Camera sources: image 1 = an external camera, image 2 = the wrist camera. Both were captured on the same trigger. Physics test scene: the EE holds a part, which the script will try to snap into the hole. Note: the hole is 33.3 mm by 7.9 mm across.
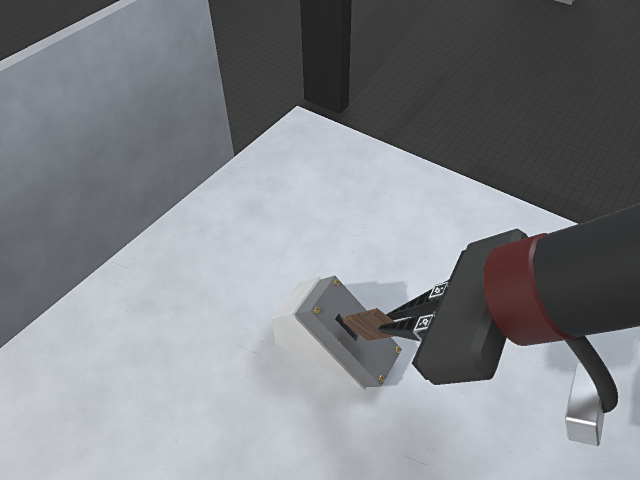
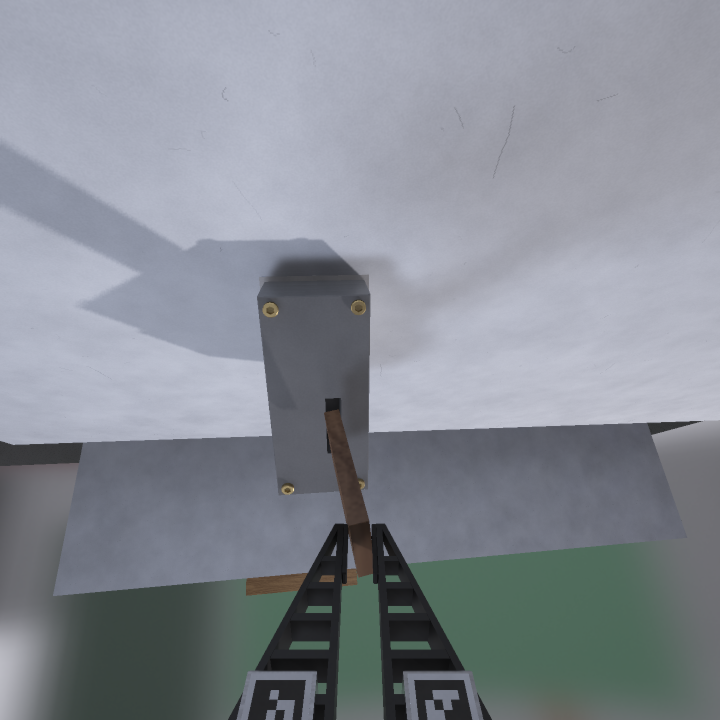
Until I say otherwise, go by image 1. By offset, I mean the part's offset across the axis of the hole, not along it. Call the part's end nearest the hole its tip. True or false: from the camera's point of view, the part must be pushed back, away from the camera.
False
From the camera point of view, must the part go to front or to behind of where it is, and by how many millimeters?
To front, 1.6 mm
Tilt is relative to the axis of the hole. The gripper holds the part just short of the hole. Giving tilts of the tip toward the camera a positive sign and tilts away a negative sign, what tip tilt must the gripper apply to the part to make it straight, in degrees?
+10°
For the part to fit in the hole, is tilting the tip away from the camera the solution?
No
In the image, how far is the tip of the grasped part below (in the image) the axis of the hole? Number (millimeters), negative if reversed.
2.6
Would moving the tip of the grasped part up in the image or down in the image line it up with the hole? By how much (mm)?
2.6 mm up
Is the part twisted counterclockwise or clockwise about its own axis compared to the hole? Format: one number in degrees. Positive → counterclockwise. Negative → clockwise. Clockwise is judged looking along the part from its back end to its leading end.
7
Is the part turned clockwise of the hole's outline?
No.
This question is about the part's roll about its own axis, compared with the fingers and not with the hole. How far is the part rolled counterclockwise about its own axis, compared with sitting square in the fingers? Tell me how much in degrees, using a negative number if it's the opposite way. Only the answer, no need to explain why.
5
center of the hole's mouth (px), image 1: [347, 327]
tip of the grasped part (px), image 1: [357, 328]
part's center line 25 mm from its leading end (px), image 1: [369, 325]
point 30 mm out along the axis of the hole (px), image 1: [366, 324]
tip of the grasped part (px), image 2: [335, 436]
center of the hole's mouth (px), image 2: [334, 426]
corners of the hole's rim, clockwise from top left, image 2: [325, 398], [341, 397], [342, 452], [327, 453]
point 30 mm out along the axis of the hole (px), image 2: [336, 465]
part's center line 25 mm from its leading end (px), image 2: [345, 476]
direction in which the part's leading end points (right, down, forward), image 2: [-0.21, -0.52, 0.83]
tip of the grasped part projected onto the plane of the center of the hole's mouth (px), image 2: [334, 421]
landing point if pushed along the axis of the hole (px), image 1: [349, 329]
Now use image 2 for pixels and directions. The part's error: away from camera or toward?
Toward the camera.
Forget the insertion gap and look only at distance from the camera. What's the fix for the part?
Move it away from the camera.
